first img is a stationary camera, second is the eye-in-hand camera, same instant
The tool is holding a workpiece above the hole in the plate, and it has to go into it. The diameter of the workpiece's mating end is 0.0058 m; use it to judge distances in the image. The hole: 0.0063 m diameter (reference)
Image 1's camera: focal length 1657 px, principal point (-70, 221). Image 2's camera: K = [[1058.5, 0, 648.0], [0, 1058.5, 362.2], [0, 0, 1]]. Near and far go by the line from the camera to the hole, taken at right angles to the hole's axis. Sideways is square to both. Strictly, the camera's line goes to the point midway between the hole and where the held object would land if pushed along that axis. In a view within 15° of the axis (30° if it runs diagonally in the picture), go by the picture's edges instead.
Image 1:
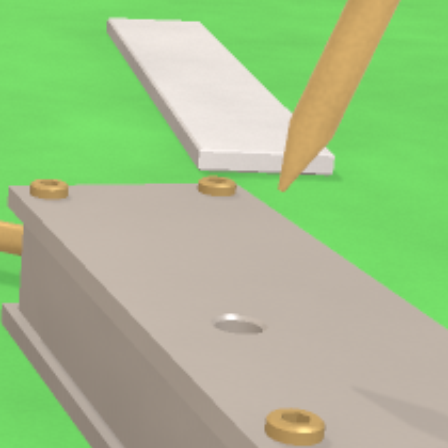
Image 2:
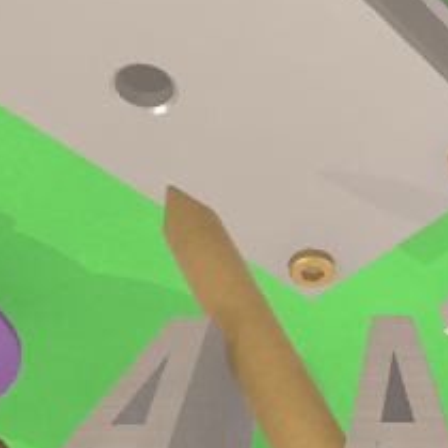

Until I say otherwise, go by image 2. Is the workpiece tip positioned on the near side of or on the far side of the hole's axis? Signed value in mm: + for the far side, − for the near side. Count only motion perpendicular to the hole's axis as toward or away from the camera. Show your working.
Image 2: tip at (170, 188), hole at (144, 89)
Image 1: tip at (280, 190), hole at (238, 324)
Let g be the gap along the axis, d the offset away from image 2's camera, and s the offset to the right in image 2
s ≈ 3.1 mm
In image 2 it looks 10.0 mm out along the axis: 0.62 g + 0.78 d - 0.01 s = 10.0
In image 1 it looks 17.4 mm out along the axis: 0.95 g - 0.29 d - 0.15 s = 17.4
Solving: g = 18.3 mm, d = -1.7 mm
So: -1.7
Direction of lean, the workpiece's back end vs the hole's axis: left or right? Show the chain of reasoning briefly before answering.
Tip at (170, 188)
30 mm back along its center line: (256, 346)
If it were straight, that would be at (163, 413)
The difference has a component of 86.6 px right
At about 11.87 px/mm, that's 86.6 / 11.87 = 7.3 mm
Its back end leans asin(7.3 / 30) = 14° that way, so its tip points left
So: right
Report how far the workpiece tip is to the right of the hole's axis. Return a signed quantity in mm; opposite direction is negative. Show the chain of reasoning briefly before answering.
Tip at (170, 188), hole at (144, 89)
Gap along the axis ≈ 18.4 mm
Pushed straight in, it lands at (173, 81)
Its miss has a component of 29.2 px right
Scale that way ≈ 9.43 px/mm
Offset = 29.2 / 9.43 = 3.1 mm
So: 3.1
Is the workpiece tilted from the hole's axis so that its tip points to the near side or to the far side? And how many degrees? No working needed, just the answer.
16° to the far side
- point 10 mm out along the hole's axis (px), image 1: (246, 251)
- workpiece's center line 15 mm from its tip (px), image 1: (333, 83)
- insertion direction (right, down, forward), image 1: [-0.04, 0.96, 0.28]
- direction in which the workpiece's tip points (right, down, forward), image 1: [-0.39, 0.89, 0.22]
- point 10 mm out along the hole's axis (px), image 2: (141, 146)
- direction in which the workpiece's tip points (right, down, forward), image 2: [-0.54, -0.58, 0.62]
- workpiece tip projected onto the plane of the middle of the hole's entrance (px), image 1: (266, 326)
